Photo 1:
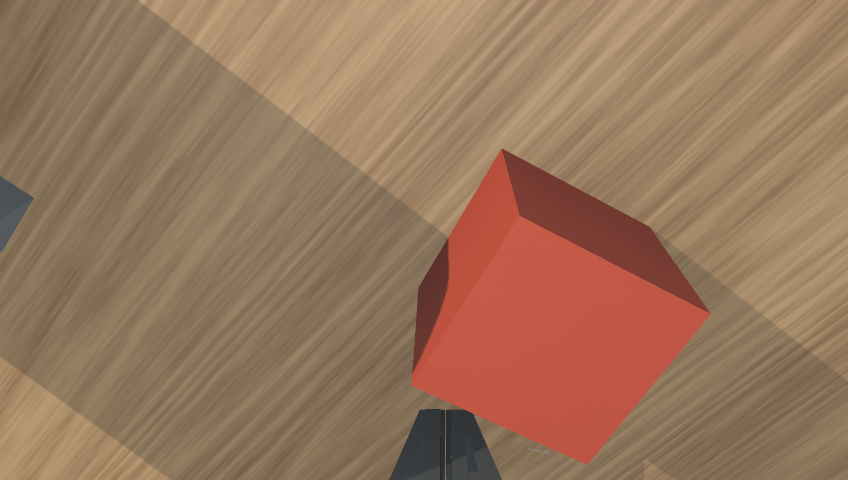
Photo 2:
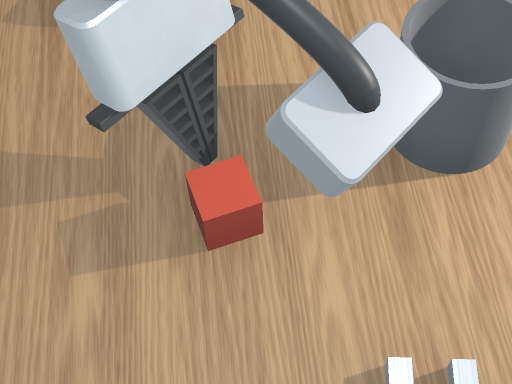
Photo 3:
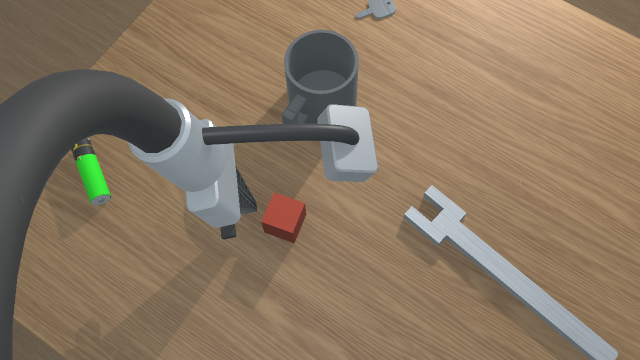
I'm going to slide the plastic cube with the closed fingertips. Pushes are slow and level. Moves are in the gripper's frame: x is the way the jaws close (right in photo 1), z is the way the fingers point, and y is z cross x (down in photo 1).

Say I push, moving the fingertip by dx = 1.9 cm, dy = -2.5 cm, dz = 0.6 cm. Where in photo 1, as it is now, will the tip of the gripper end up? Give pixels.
[547, 316]

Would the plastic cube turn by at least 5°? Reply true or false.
true
